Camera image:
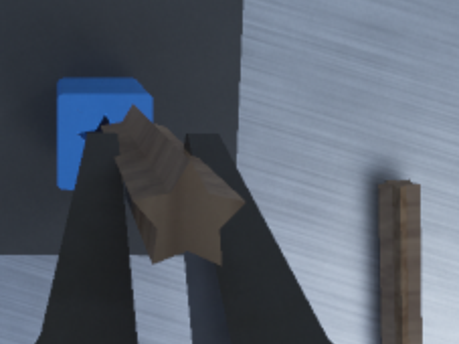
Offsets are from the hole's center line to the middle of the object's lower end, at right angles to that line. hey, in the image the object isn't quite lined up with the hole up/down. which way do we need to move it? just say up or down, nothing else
down
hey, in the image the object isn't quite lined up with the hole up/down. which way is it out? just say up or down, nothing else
up
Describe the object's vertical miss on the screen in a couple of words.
Too far up
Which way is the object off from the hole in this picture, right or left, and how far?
Right, 3 mm
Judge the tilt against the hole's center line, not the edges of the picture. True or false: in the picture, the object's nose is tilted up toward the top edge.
False
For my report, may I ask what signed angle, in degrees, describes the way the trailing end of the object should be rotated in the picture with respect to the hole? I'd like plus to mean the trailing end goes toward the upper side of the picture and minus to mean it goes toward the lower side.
-2°
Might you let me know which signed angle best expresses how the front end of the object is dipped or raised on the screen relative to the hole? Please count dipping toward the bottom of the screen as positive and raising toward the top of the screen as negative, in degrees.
+2°
